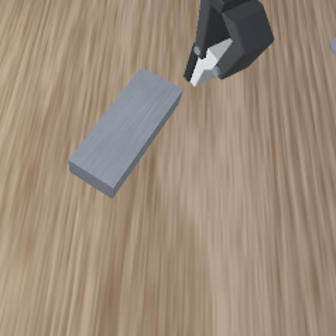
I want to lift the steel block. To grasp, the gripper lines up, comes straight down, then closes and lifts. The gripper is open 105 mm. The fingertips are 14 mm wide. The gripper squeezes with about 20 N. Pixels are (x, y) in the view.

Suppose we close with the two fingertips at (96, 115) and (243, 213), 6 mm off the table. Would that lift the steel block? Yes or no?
Yes
